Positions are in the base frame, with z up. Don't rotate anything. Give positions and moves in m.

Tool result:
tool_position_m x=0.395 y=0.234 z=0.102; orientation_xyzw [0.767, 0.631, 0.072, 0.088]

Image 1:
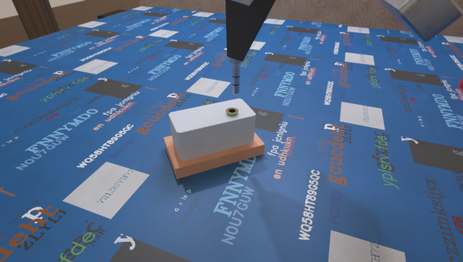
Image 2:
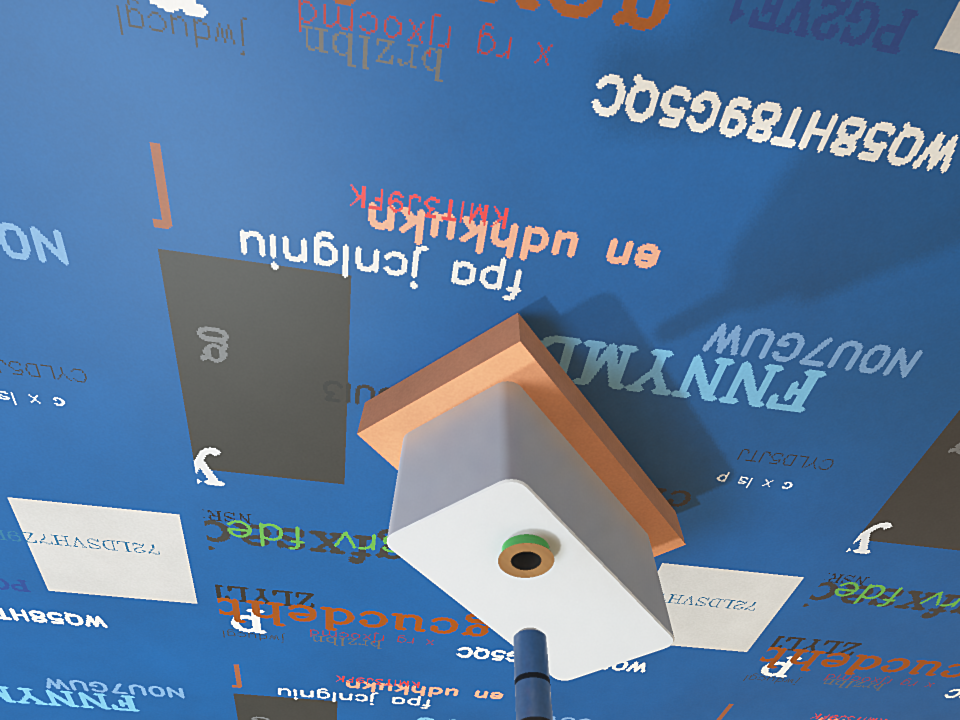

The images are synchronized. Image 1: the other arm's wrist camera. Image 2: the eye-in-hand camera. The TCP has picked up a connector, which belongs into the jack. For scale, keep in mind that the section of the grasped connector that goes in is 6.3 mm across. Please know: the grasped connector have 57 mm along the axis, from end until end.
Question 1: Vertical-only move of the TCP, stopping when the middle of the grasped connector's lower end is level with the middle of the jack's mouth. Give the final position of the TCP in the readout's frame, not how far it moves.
x=0.395 y=0.234 z=0.083
